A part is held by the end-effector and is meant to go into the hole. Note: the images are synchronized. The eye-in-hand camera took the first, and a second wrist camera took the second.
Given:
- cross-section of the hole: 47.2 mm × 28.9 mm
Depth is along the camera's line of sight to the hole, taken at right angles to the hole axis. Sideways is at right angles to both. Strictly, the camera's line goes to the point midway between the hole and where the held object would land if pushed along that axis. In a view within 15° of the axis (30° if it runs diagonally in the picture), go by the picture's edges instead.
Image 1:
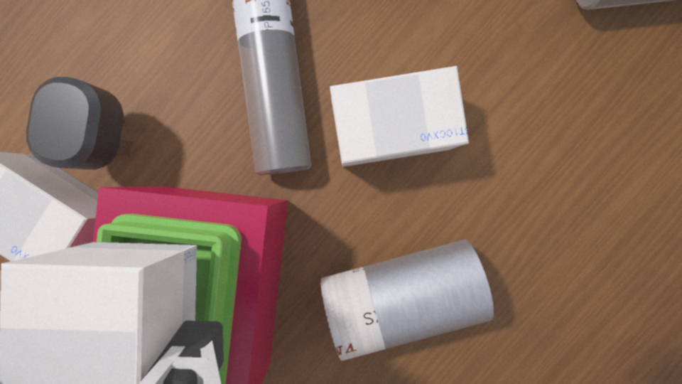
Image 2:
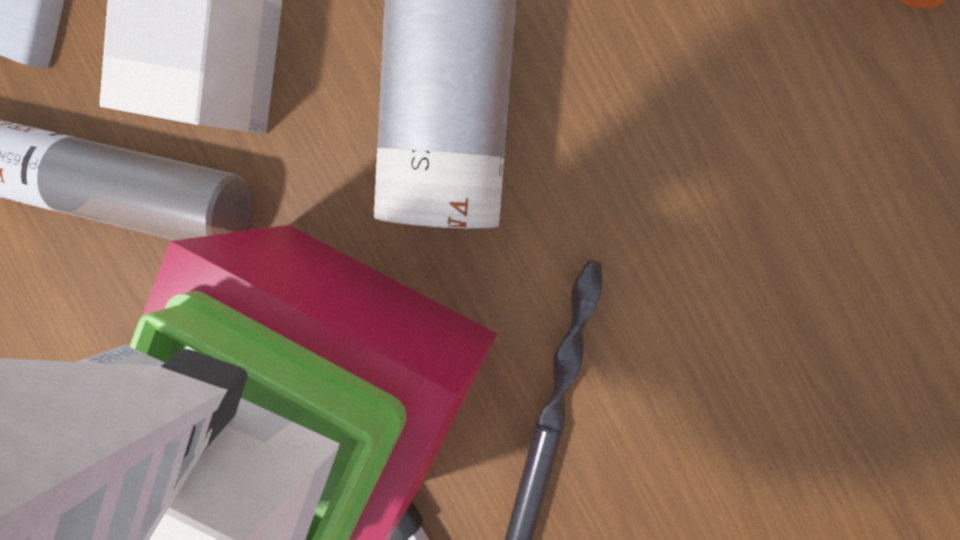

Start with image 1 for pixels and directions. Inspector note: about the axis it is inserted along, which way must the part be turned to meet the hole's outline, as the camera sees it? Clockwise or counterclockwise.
clockwise
